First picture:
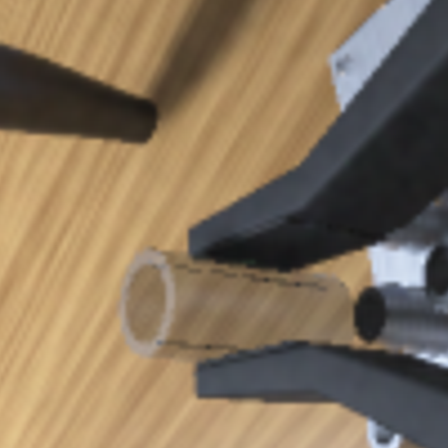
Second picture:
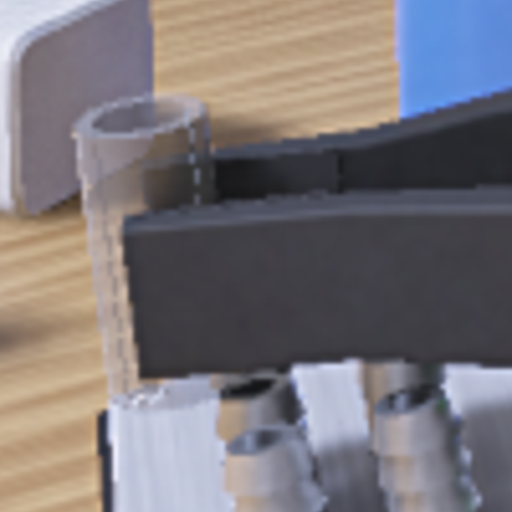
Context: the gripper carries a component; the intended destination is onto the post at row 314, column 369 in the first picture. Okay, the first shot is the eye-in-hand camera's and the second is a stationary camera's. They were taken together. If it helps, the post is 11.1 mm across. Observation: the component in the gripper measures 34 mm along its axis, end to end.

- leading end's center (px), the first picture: [325, 323]
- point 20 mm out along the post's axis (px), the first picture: [261, 301]
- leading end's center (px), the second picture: [174, 386]
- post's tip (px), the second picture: [253, 387]
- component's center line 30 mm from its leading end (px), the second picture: [144, 147]
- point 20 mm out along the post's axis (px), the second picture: [218, 230]
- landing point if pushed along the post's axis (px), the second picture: [178, 403]
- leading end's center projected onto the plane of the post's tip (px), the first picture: [335, 324]

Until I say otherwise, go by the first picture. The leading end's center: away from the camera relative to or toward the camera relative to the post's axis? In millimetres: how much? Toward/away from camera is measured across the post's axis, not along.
away, 8.8 mm

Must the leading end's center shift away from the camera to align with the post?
no

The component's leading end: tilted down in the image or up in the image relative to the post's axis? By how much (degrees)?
down, 1°

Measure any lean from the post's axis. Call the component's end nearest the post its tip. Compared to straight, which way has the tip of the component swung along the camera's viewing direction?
Away from the camera

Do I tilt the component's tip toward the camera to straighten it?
Yes.
